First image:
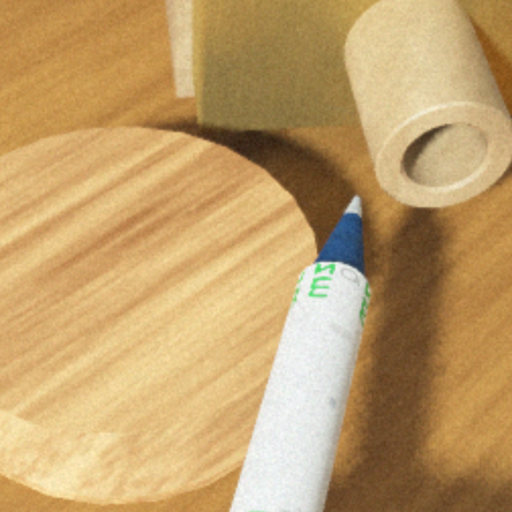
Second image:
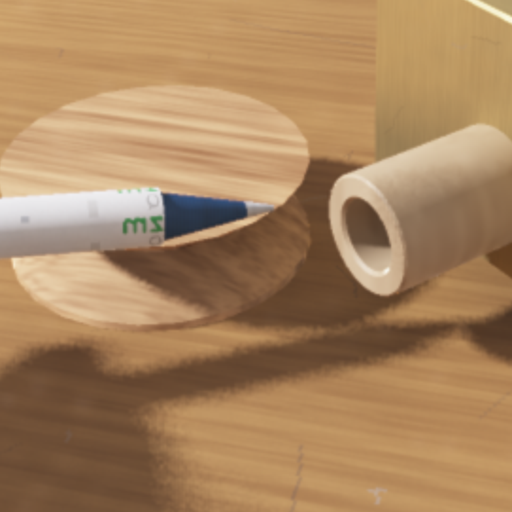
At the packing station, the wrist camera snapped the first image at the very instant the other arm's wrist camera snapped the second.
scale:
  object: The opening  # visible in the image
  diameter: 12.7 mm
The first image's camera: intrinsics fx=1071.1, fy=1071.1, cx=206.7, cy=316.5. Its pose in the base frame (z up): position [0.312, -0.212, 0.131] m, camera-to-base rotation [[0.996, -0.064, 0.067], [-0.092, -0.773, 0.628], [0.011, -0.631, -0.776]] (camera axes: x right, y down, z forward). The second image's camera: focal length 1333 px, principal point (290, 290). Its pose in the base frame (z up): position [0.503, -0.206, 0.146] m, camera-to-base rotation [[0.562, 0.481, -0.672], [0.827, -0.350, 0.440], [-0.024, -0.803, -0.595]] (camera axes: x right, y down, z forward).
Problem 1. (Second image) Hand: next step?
Swing the held pen's tail end 16.6 degrees toward the bottom of the picture and 12.5 degrees toward the viewer, pivoting on its leading end. Move the held pen 10.1 mm toward the bottom of the picture and 11.1 mm toward the viewer. Then slide it straight in.
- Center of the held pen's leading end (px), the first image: (357, 199)
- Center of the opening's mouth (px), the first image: (446, 159)
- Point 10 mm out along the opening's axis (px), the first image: (462, 206)
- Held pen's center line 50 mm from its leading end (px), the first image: (285, 476)
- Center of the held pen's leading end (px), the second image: (273, 207)
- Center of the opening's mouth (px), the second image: (365, 236)
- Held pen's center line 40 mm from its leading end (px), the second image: (31, 226)
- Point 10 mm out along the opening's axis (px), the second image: (315, 257)
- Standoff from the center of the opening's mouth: 8.1 mm
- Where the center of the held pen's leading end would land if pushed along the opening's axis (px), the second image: (312, 192)
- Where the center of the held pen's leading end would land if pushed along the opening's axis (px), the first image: (347, 160)
